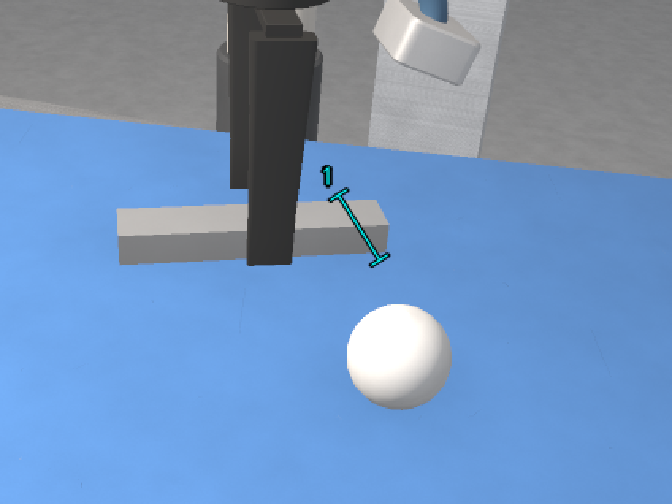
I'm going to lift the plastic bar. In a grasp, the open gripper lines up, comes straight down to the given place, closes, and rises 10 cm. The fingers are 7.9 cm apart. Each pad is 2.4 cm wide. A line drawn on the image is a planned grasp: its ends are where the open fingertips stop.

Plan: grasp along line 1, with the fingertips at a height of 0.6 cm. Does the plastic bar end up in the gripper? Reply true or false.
true
